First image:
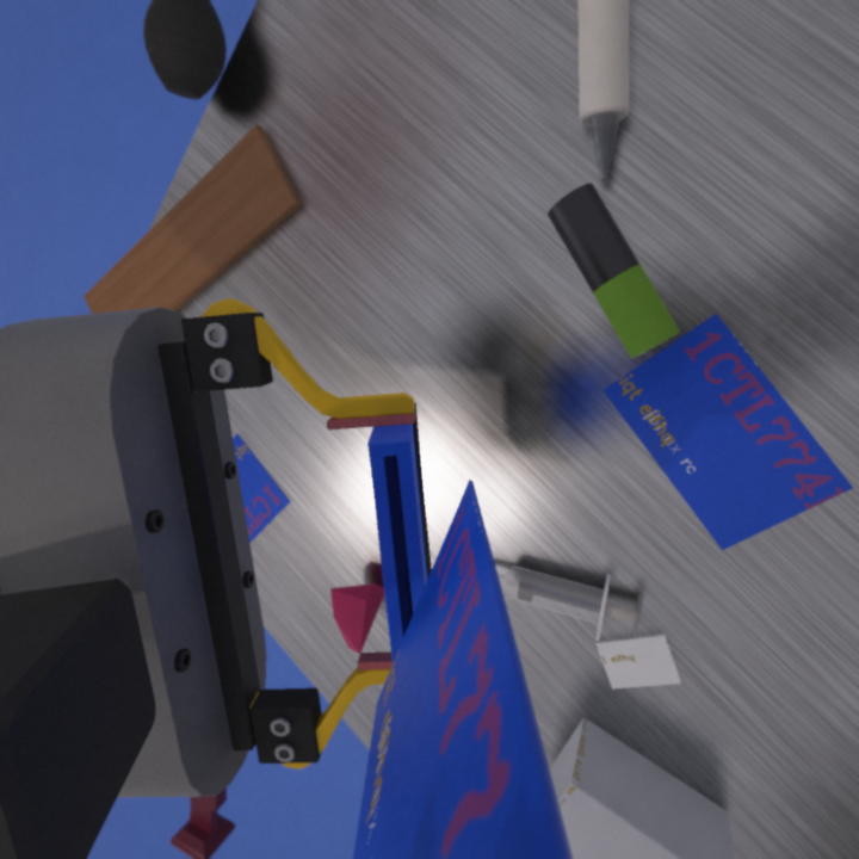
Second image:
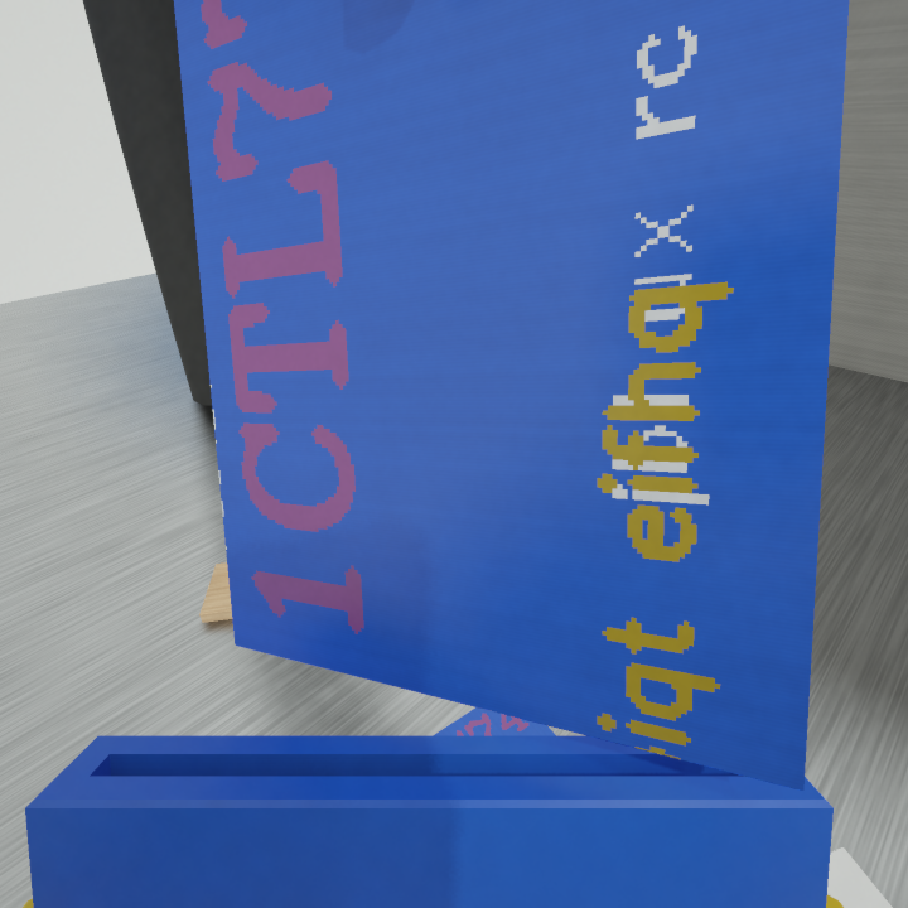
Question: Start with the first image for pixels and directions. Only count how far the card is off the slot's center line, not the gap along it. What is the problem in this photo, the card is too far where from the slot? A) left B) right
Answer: B
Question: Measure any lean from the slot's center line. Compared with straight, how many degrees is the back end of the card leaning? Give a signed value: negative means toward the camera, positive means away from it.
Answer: -2°
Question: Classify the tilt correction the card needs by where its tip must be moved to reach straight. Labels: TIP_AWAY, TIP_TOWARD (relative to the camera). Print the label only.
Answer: TIP_TOWARD
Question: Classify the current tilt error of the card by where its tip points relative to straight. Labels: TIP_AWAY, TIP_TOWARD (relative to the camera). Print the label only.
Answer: TIP_AWAY
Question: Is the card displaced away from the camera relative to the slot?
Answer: Yes
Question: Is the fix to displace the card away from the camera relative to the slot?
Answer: No
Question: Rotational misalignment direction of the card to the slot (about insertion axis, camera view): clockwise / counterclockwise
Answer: clockwise
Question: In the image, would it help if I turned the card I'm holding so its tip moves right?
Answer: No
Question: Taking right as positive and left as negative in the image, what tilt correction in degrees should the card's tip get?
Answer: -2°
